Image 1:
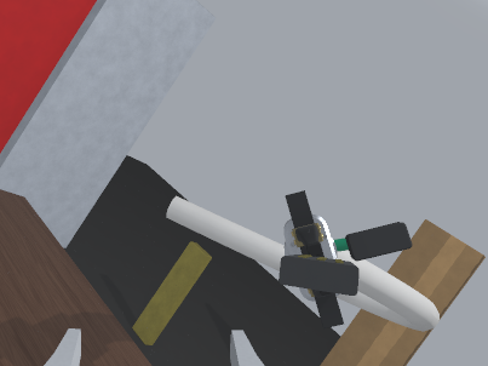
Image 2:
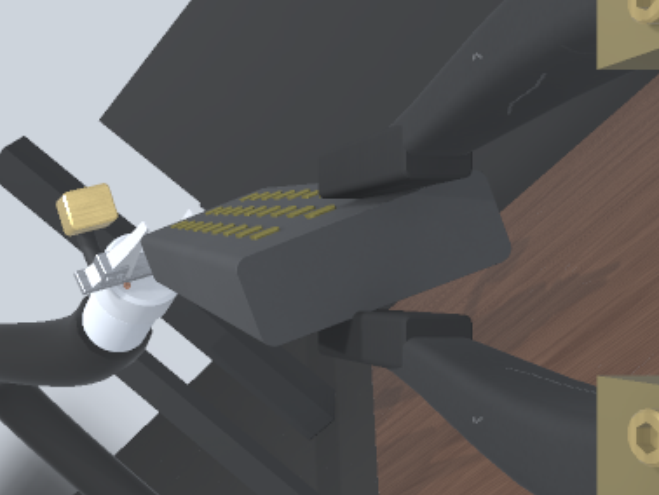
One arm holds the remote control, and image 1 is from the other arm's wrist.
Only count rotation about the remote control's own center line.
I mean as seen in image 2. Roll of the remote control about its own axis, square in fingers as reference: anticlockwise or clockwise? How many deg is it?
Anticlockwise, 22°

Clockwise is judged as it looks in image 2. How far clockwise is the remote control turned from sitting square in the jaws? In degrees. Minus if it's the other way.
-22

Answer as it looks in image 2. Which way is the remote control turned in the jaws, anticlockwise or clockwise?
Anticlockwise

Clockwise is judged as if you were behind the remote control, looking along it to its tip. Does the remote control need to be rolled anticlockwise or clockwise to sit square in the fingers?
Clockwise
